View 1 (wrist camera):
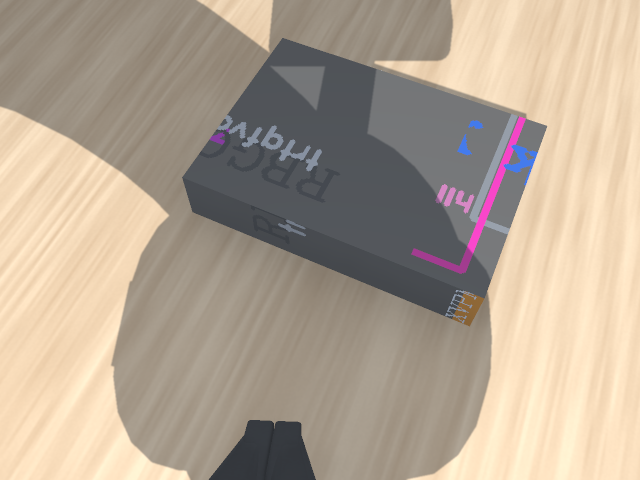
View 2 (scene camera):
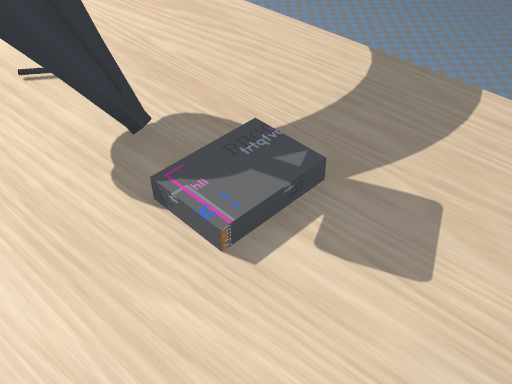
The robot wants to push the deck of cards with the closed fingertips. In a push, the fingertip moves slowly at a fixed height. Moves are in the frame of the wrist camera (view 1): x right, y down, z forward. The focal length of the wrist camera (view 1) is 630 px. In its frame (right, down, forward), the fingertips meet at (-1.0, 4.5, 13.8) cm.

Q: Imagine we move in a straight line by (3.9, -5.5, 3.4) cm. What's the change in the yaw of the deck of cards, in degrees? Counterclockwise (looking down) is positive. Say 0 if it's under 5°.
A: 27

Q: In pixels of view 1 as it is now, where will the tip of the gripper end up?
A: (427, 201)

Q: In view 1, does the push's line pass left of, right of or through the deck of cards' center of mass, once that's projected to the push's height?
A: Right of it
